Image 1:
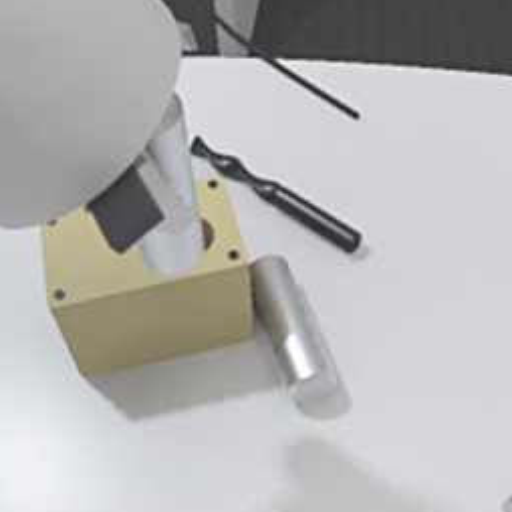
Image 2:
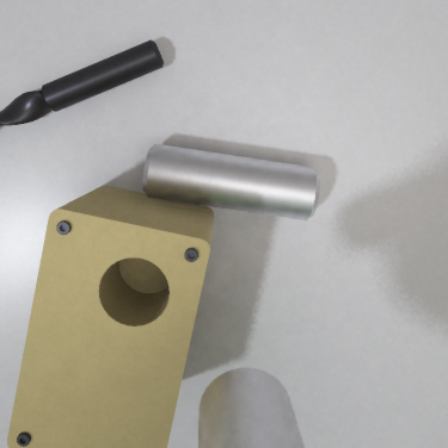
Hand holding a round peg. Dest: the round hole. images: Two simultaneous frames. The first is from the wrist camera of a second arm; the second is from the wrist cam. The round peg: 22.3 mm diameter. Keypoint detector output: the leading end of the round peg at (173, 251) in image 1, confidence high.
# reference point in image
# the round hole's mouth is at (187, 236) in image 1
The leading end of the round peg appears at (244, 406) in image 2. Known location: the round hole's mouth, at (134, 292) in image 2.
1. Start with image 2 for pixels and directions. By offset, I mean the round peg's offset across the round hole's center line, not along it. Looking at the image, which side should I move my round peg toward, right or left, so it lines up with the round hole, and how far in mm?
Left, 35.8 mm
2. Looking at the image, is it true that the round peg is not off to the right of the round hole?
No
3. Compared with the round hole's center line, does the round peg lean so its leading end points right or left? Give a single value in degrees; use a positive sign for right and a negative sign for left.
-2
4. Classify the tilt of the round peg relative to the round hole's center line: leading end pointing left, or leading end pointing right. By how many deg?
Left, 2°
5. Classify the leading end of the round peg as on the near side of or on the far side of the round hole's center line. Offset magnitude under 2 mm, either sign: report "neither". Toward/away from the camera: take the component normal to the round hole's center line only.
Far side
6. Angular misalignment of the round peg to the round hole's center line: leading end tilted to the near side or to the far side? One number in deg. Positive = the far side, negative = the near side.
0
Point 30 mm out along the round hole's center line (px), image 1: (179, 186)
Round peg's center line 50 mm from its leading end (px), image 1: (152, 153)
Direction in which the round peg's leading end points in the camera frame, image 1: [0.03, 0.53, 0.85]
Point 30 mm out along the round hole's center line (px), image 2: (111, 334)
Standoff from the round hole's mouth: 36.1 mm
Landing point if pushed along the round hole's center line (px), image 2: (239, 338)
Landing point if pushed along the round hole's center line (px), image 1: (185, 309)
